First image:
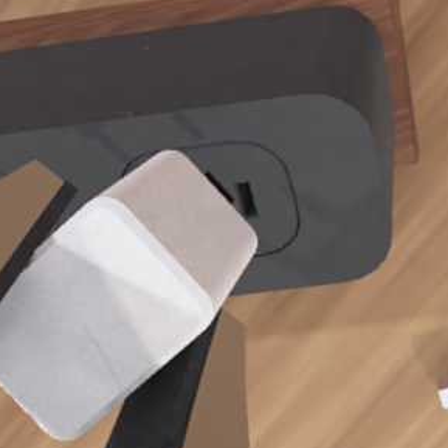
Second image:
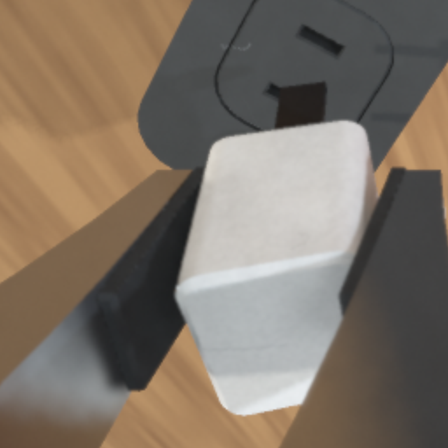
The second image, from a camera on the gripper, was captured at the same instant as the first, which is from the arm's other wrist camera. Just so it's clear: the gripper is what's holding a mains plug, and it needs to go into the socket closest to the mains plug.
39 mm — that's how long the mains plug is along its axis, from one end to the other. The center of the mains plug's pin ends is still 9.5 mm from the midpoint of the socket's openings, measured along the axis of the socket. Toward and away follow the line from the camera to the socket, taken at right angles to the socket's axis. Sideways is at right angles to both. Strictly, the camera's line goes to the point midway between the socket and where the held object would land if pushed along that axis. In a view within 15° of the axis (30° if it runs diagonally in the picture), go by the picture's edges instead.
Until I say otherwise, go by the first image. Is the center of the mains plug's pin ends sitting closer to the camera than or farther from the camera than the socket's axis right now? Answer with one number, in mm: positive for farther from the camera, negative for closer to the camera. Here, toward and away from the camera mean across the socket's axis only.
-4.4
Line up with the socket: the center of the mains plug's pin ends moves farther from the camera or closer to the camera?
Farther
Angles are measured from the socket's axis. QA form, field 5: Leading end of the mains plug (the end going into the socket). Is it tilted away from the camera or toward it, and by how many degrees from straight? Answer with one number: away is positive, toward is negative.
14°
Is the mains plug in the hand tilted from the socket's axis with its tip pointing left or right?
Right
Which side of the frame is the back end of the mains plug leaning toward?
Left
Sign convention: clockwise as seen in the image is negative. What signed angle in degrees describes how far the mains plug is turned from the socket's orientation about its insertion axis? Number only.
33
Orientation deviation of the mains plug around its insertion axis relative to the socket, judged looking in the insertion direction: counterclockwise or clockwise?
counterclockwise
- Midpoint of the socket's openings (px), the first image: (210,205)
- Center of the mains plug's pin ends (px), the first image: (190,212)
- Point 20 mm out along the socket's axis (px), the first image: (179,282)
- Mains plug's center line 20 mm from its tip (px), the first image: (143,260)
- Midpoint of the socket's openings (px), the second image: (303,70)
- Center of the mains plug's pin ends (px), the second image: (312,118)
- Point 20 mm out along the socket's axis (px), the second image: (252,142)
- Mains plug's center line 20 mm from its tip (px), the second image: (301,218)
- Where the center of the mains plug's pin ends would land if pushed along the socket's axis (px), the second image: (331,86)
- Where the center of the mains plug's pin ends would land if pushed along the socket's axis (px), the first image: (204,180)
